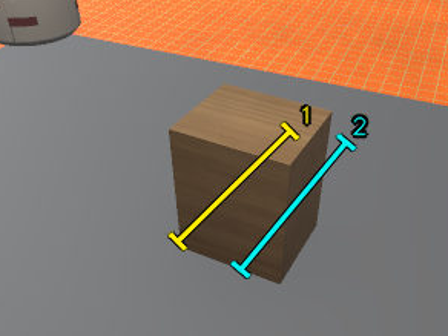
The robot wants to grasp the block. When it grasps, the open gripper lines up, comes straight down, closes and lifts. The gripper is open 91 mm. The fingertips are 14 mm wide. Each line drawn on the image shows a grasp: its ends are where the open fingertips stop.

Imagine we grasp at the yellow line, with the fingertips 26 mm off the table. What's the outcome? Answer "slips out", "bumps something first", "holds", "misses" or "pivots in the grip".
holds
